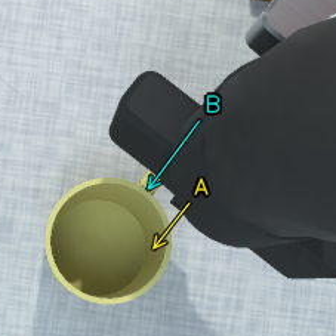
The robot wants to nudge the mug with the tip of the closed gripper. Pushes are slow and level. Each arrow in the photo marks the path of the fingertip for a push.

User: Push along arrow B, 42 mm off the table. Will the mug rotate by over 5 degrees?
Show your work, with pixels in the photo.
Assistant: The push goes from [199, 120] to [148, 188].
In the photo, it goes mostly down.
The center of mass is at [106, 238].
The push's line passes through the center of mass.
Pushing down, through the center of mass, slides it with almost no turn.
Answer: No
